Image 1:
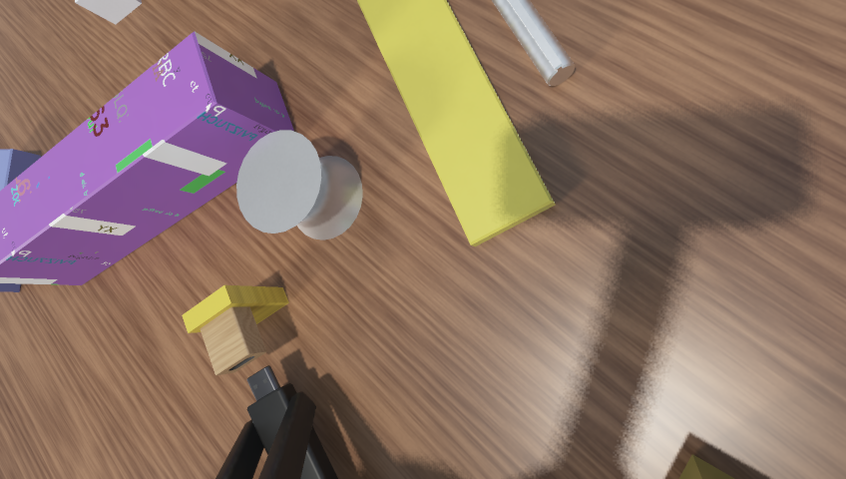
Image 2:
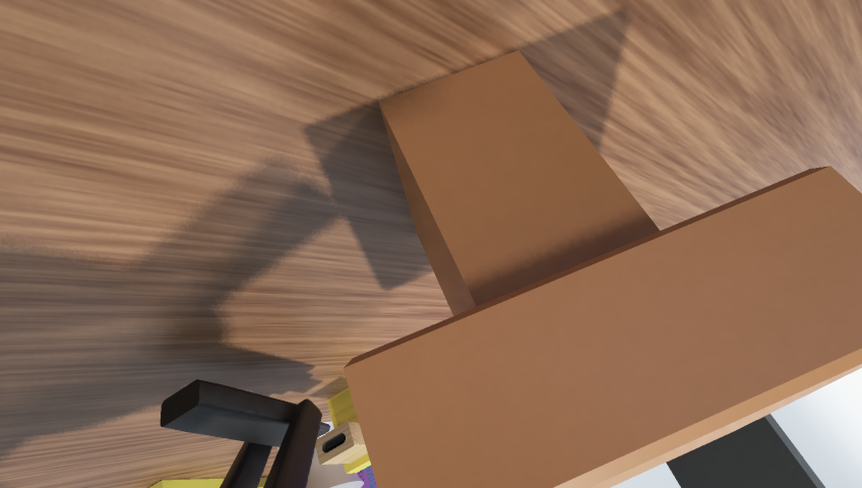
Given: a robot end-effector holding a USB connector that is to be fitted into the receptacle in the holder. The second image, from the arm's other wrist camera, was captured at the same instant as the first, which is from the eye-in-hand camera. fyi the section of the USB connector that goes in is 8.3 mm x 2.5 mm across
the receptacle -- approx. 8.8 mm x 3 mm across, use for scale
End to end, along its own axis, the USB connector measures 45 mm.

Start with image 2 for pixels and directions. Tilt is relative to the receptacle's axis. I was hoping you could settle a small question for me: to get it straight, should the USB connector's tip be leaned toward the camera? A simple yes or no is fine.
No

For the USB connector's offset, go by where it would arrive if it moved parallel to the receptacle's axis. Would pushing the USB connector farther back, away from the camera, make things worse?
Yes

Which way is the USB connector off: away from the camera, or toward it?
away

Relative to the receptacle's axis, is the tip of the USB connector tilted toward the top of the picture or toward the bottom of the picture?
Down

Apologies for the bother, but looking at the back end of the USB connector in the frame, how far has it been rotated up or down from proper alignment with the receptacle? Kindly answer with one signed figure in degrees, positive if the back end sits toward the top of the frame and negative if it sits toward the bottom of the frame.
+6°
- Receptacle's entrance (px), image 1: (241, 363)
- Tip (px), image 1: (258, 371)
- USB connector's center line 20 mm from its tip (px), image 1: (289, 438)
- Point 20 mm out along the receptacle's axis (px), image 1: (266, 434)
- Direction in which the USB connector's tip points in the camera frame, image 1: [-0.49, -0.85, 0.18]
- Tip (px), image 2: (319, 432)
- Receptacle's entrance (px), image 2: (333, 443)
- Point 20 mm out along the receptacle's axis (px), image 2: (284, 442)
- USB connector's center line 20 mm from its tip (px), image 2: (267, 421)
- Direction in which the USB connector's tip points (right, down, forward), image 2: [0.51, 0.43, 0.75]
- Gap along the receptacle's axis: 3.5 mm
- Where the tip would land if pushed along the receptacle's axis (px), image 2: (327, 432)
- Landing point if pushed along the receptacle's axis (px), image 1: (253, 360)

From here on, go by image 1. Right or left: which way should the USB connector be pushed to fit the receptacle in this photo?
It should be pushed to the left.

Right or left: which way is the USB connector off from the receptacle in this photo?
It's off to the right.
